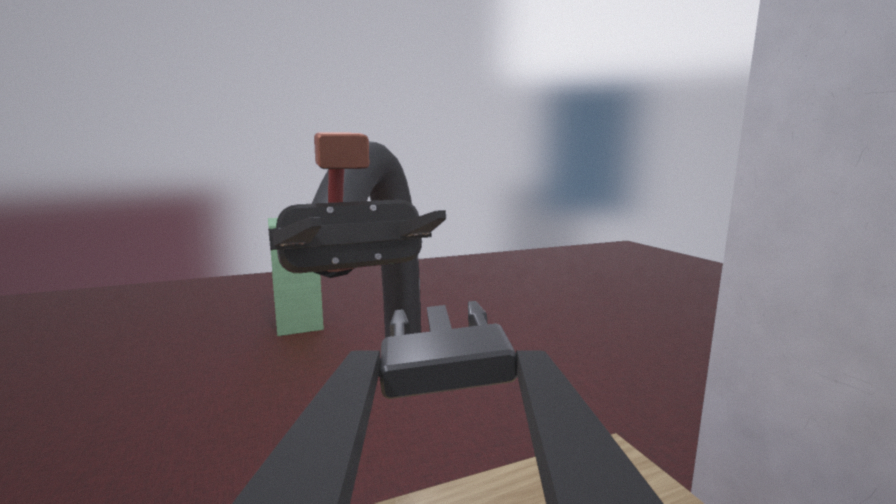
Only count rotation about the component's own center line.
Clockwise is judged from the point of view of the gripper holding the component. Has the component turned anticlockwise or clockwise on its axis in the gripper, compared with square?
Anticlockwise

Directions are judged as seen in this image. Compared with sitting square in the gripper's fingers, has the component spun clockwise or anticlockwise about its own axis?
Anticlockwise
